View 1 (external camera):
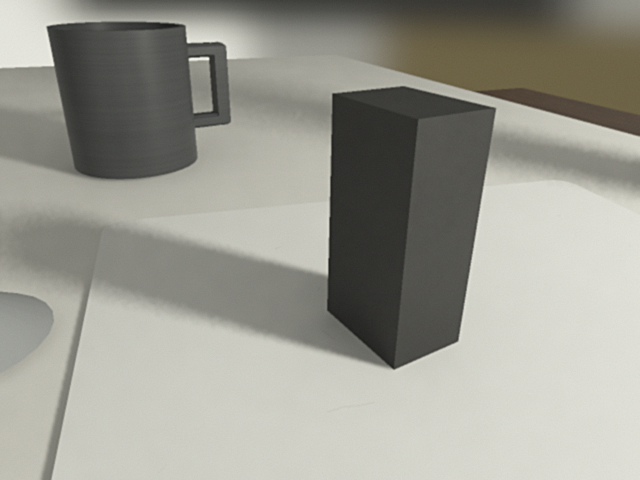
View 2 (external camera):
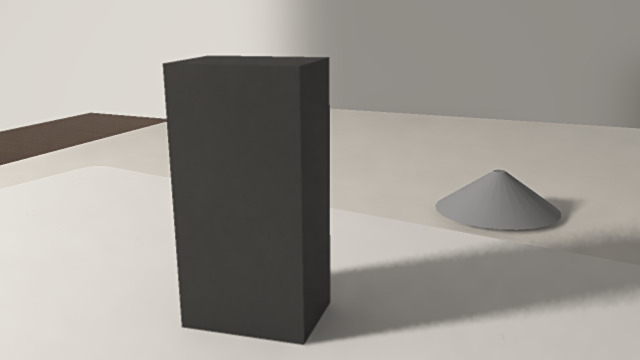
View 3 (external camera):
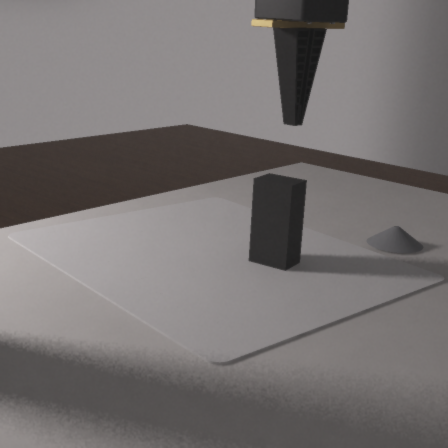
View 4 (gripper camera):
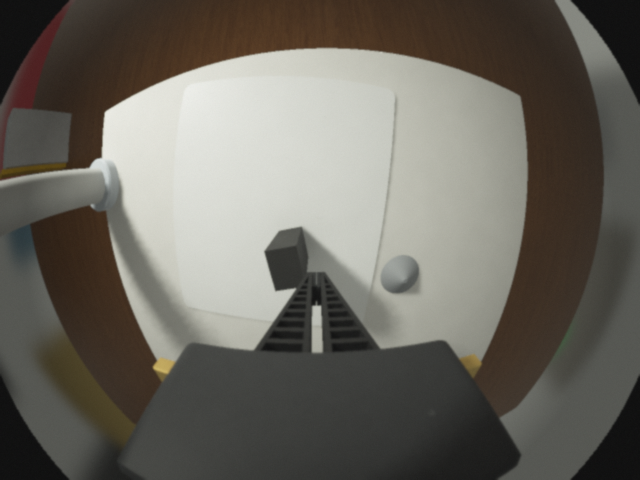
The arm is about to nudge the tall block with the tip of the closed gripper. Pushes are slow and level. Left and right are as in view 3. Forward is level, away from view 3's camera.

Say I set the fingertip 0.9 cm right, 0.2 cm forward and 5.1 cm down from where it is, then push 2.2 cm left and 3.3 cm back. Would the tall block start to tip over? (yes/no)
yes
